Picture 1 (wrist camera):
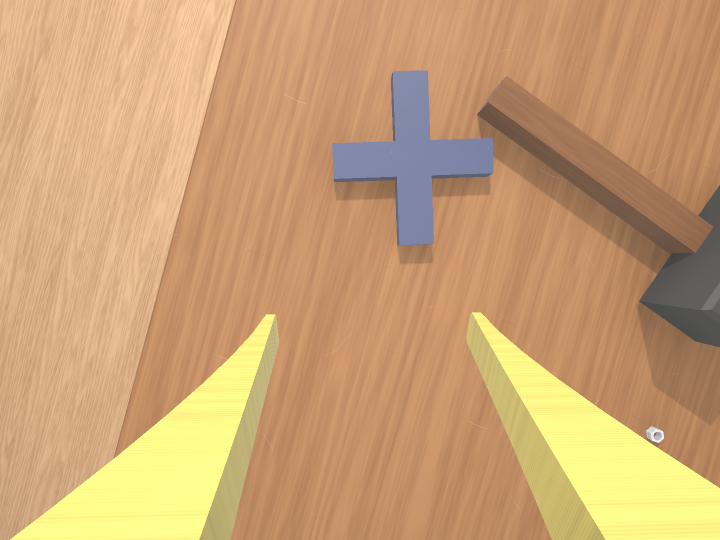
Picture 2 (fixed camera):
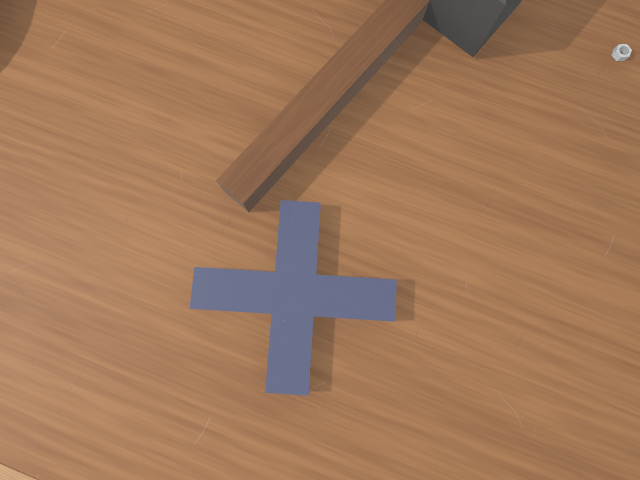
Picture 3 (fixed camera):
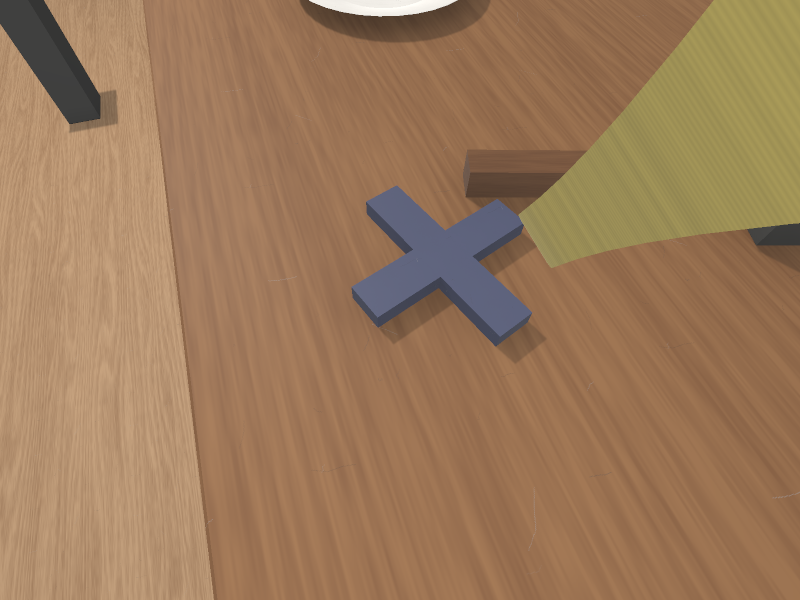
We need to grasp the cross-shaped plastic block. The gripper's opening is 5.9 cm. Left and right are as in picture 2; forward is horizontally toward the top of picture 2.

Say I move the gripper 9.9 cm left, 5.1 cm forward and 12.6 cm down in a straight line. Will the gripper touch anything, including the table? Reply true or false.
false
